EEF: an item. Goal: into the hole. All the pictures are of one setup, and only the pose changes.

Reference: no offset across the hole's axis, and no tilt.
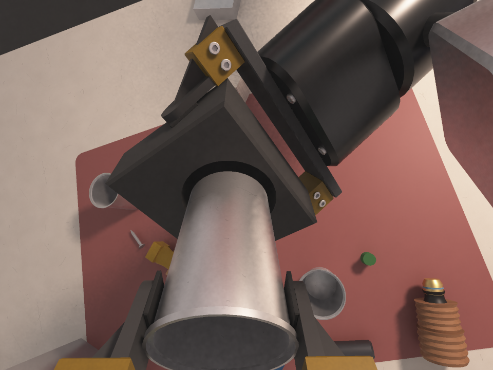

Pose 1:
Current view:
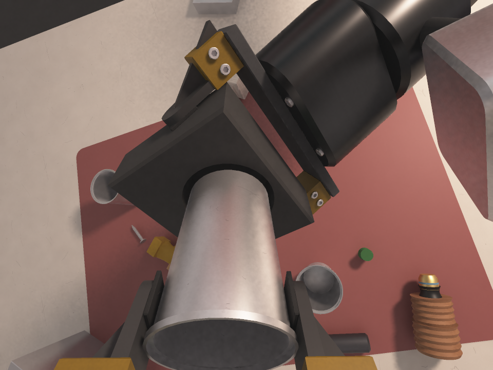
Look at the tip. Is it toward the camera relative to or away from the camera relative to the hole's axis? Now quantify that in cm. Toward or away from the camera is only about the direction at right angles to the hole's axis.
Toward, 0.4 cm
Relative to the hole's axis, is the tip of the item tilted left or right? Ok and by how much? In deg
0°
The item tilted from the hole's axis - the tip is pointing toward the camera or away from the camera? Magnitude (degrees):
0°
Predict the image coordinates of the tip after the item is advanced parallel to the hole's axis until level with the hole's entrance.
(229, 195)

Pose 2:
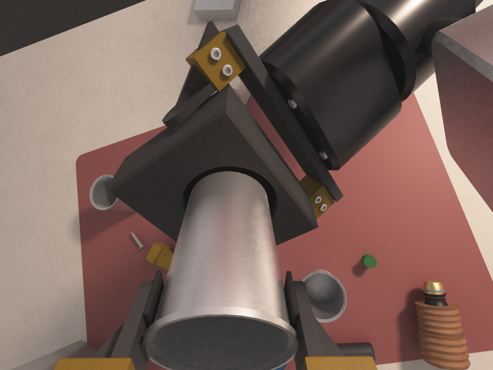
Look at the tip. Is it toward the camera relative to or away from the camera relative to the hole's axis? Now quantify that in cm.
Toward, 0.2 cm
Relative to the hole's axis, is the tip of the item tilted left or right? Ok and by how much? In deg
0°
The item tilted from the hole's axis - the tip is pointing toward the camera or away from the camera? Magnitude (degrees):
0°
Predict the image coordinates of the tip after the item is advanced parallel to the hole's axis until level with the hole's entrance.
(229, 202)

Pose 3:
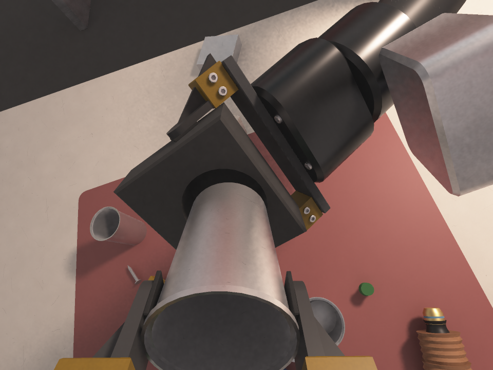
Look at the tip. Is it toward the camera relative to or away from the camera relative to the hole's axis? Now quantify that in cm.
Toward, 0.3 cm
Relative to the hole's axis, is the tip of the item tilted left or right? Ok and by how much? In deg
0°
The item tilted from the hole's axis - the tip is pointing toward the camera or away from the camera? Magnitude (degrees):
0°
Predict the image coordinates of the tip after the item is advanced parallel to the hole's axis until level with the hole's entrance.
(229, 203)

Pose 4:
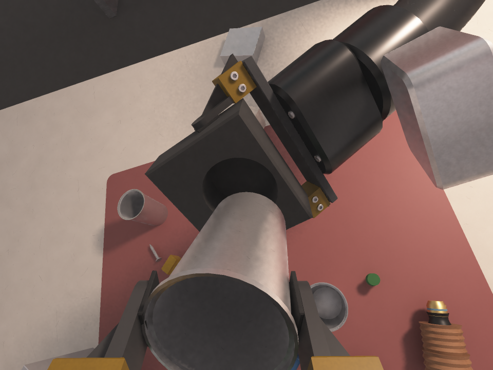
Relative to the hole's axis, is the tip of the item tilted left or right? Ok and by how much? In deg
Right, 6°
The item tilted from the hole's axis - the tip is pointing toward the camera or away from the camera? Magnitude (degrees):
Away, 9°
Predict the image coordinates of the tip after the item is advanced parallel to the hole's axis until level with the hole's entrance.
(251, 193)

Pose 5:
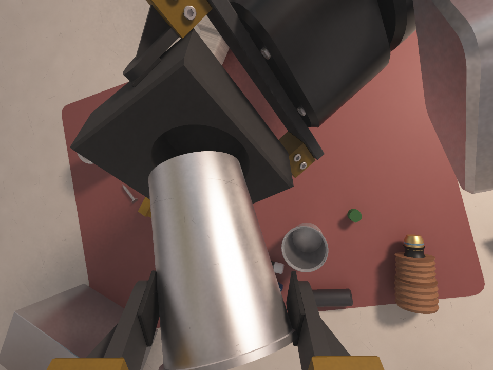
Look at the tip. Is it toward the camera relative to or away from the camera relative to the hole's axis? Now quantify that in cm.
Toward, 0.8 cm
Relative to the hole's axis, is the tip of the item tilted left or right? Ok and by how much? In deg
Left, 18°
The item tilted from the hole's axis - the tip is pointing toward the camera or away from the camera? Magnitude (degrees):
Toward, 16°
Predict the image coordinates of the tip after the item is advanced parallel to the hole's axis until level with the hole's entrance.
(199, 151)
